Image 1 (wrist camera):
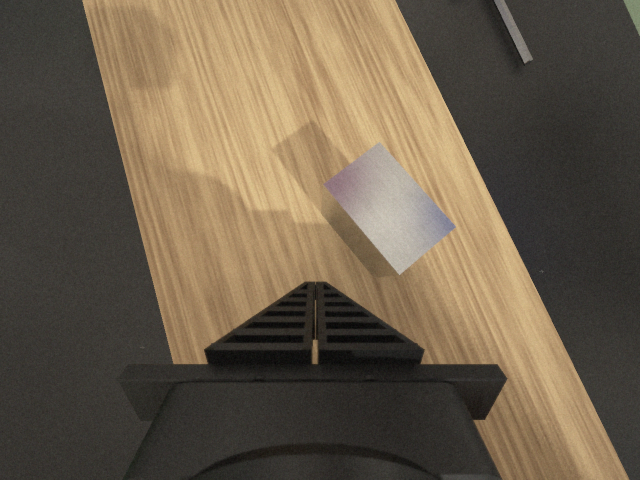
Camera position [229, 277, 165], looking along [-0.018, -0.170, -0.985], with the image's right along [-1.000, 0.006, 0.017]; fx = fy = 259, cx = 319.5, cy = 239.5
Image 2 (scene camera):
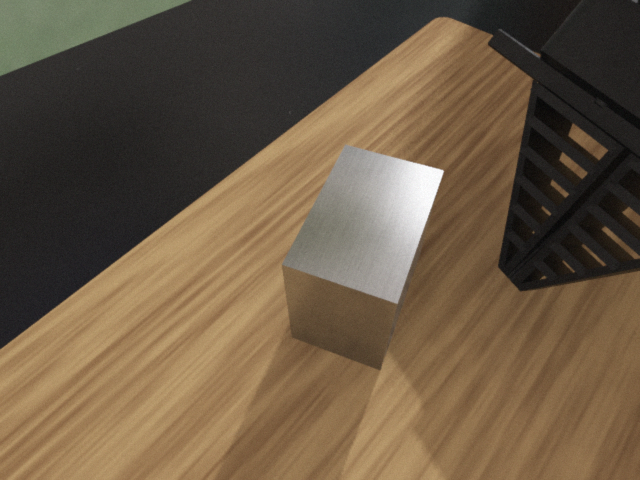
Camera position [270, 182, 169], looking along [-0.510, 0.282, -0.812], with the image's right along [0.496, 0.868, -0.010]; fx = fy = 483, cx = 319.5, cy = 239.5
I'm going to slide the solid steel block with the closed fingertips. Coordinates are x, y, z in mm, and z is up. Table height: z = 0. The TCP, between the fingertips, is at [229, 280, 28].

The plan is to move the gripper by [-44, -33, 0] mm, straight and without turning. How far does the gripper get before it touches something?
About 24 mm
